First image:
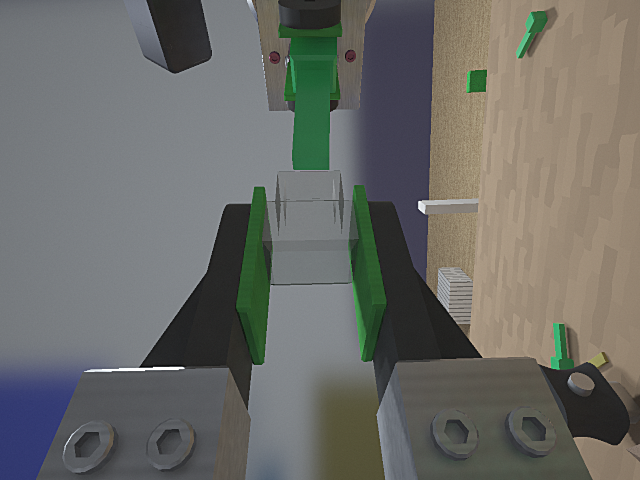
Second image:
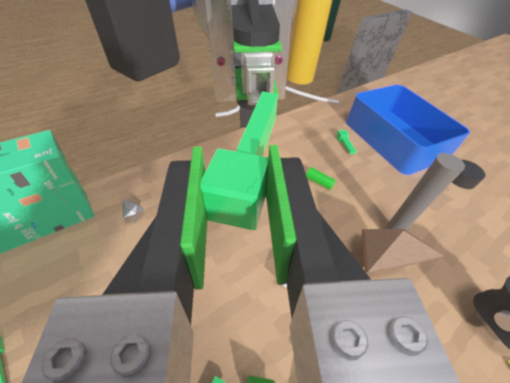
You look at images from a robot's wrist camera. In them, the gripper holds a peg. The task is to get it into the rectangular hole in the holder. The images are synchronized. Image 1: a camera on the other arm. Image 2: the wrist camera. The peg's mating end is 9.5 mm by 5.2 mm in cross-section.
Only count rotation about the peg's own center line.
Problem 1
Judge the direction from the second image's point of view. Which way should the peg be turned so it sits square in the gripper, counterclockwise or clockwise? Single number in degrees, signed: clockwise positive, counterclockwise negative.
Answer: 0
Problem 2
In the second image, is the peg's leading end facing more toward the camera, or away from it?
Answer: Away
